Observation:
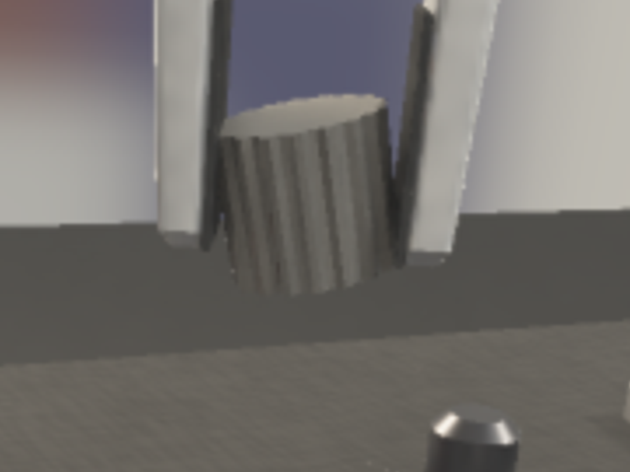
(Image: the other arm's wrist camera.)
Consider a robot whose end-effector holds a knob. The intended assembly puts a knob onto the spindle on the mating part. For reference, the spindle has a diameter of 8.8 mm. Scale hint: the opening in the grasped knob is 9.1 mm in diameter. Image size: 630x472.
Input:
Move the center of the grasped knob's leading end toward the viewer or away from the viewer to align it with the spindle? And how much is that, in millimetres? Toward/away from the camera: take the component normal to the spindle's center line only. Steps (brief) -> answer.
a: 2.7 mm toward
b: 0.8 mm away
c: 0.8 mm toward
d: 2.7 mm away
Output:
Lower end at [317, 267], spindle at [478, 413]
Gap along the axis ≈ 12.7 mm
Pushed straight on, it lands at [304, 403]
Its miss has a component of 8.4 px toward the viewer
Scale that way ≈ 3.16 px/mm
Offset = 8.4 / 3.16 = 2.7 mm
Answer: d

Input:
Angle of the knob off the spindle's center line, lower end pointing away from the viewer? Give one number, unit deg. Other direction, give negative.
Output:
5

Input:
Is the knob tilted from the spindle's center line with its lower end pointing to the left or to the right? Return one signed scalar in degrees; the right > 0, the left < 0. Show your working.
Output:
Lower end at [317, 267]
10 mm back along its center line: [302, 154]
If it were straight, that would be at [327, 152]
The difference has a component of 24.6 px to the left
At about 11.38 px/mm, that's 24.6 / 11.38 = 2.2 mm
Its tail end leans asin(2.2 / 10) = 13° that way, so its lower end points to the right
Answer: 13
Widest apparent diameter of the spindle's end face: 59 px
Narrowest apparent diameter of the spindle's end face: 18 px
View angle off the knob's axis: 74°
